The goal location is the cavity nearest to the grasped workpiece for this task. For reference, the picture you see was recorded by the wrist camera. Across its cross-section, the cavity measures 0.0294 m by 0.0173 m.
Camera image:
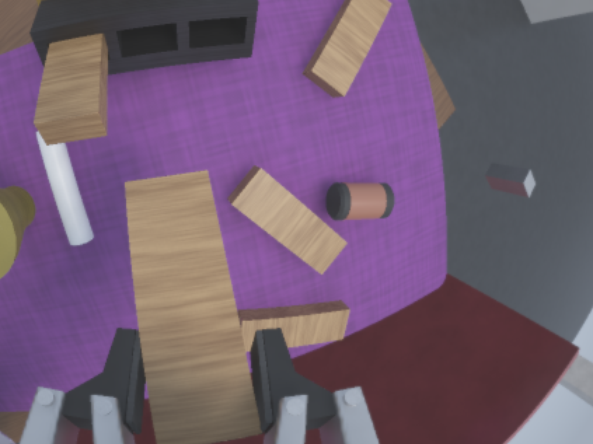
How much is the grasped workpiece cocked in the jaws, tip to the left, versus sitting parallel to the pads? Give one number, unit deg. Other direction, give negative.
10

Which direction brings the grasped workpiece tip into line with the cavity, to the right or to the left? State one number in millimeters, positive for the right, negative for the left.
-1

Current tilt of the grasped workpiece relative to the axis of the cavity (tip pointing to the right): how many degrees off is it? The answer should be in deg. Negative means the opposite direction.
0

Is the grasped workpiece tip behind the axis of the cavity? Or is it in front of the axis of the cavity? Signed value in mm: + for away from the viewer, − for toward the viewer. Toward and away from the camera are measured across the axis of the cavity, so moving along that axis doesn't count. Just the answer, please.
0

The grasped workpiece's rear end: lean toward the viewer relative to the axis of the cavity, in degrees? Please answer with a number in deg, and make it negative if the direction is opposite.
0

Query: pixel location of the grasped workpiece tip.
[168, 186]

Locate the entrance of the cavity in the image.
[148, 40]

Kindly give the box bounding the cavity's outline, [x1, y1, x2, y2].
[116, 22, 178, 57]

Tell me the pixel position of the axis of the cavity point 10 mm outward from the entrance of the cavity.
[149, 52]

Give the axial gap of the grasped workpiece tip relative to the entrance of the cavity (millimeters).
83 mm

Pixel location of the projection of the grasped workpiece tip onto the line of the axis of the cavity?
[165, 187]

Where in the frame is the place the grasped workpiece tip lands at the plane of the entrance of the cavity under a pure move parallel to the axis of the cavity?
[149, 40]
